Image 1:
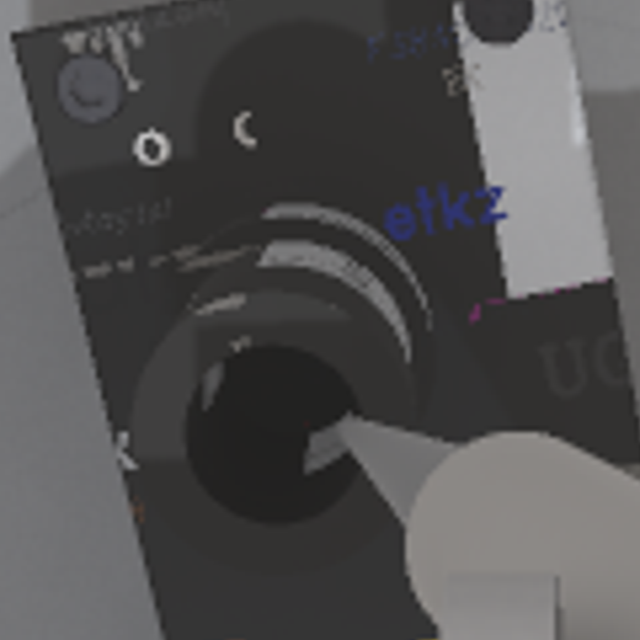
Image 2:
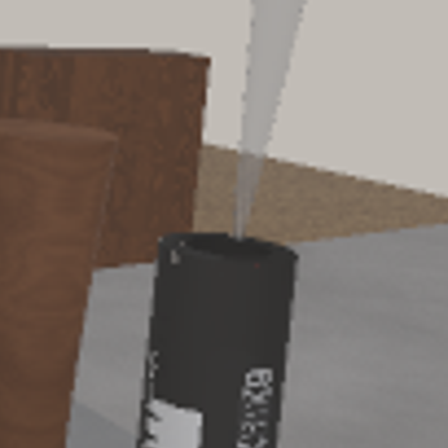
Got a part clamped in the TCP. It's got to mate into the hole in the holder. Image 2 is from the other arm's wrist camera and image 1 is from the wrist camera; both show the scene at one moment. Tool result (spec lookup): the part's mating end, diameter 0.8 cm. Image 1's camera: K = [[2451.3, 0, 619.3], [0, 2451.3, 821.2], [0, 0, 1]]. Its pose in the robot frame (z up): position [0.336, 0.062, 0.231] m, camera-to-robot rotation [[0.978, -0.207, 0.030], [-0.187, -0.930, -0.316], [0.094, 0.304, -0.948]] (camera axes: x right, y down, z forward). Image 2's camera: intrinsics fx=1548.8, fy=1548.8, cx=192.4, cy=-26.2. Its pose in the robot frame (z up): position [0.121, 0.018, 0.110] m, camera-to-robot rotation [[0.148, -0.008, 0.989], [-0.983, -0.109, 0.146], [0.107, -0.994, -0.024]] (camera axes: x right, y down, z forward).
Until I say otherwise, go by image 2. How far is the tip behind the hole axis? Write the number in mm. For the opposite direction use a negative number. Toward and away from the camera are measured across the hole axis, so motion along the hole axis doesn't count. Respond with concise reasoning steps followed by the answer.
Tip at [237, 238], hole at [228, 247]
Gap along the axis ≈ 0.3 mm
Pushed straight in, it lands at [237, 241]
Its miss has a component of 7.0 px away from the viewer
Scale that way ≈ 1.45 px/mm
Offset = 7.0 / 1.45 = 4.8 mm
Answer: 4.8

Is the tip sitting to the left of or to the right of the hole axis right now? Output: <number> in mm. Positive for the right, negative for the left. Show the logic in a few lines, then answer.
Tip at [237, 238], hole at [228, 247]
Gap along the axis ≈ 0.3 mm
Pushed straight in, it lands at [237, 241]
Its miss has a component of 7.8 px to the right
Scale that way ≈ 7.46 px/mm
Offset = 7.8 / 7.46 = 1.0 mm
Answer: 1.0

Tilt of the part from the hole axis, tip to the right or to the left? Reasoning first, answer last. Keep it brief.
Tip at [237, 238]
30 mm back along its center line: [274, 23]
If it were straight, that would be at [261, 19]
The difference has a component of 14.3 px to the right
At about 7.3 px/mm, that's 14.3 / 7.3 = 2.0 mm
Its back end leans asin(2.0 / 30) = 4° that way, so its tip points to the left
Answer: left

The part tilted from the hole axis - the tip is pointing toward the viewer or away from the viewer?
toward
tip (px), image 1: [351, 429]
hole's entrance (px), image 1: [275, 435]
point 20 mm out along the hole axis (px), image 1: [261, 489]
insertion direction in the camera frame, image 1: [-0.09, -0.30, 0.95]
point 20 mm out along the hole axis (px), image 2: [244, 97]
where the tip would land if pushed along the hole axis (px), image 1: [351, 428]
